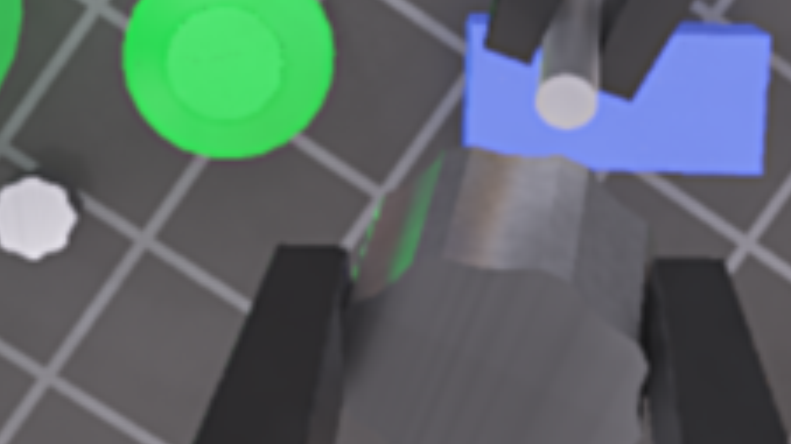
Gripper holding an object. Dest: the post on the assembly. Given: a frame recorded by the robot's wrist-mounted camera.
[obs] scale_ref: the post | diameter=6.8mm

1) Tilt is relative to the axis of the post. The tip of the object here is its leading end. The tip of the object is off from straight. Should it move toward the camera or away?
away

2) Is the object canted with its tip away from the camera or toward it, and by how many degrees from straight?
Tip toward the camera, 5°

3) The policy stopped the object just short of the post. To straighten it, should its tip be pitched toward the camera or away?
Its tip should be pitched away from the camera.

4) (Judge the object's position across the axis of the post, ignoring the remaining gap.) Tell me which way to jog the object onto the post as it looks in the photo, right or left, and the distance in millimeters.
Right, 3.8 millimeters

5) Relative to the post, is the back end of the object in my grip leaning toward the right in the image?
No

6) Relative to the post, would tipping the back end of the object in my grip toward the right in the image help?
Yes

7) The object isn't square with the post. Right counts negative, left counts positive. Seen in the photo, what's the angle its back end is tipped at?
4°
